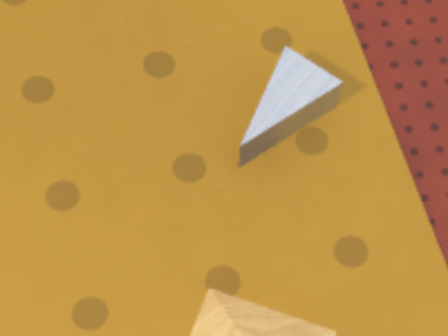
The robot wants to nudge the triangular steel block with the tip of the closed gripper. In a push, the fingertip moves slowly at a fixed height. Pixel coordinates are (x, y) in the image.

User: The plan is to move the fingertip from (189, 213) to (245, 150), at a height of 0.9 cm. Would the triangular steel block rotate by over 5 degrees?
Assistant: No.
